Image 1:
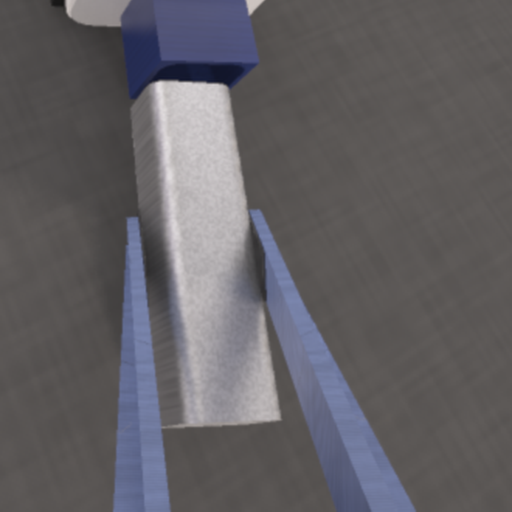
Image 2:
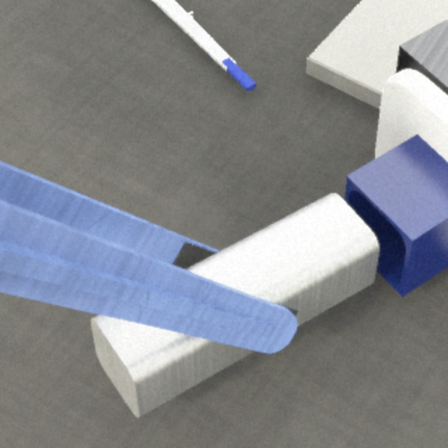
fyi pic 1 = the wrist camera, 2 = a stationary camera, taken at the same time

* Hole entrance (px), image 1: x=192, y=81
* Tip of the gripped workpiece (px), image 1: x=178, y=99
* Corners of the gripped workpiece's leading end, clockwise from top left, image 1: x=151, y=80, x=234, y=84, x=203, y=117, x=126, y=113
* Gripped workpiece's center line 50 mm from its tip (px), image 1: x=206, y=332
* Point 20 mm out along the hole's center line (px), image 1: x=205, y=164
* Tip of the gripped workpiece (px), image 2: x=352, y=238
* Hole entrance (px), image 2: x=375, y=237
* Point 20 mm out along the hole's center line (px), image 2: x=310, y=278
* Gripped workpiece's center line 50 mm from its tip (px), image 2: x=176, y=334
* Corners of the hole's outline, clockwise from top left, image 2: x=350, y=182, x=407, y=240, x=399, y=290, x=345, y=234
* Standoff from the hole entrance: 4.2 mm
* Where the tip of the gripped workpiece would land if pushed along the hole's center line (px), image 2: x=365, y=230
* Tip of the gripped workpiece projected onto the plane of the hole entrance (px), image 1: x=176, y=83
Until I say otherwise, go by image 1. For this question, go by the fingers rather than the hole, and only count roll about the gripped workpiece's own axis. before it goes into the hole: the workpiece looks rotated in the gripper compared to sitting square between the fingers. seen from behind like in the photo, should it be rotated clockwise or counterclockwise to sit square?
counterclockwise
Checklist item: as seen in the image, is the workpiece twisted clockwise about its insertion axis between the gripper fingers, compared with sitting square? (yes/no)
Yes
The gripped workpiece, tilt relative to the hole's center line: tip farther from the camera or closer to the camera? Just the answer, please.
Farther
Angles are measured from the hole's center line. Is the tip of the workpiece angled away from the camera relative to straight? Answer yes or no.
yes
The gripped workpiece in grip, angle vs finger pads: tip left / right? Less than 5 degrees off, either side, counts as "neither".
neither
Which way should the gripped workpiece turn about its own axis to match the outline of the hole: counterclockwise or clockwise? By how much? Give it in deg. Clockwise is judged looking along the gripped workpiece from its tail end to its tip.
Clockwise, 1 degree
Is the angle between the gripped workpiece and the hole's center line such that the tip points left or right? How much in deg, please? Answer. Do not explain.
Right, 2 degrees
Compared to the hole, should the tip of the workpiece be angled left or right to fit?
Left.
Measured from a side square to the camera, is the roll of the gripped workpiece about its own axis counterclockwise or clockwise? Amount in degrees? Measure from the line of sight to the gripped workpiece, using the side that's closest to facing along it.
Clockwise, 22 degrees
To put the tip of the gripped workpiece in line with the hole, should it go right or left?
Right
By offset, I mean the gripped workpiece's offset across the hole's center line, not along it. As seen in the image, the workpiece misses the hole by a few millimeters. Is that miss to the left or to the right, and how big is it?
To the left, 3.8 mm
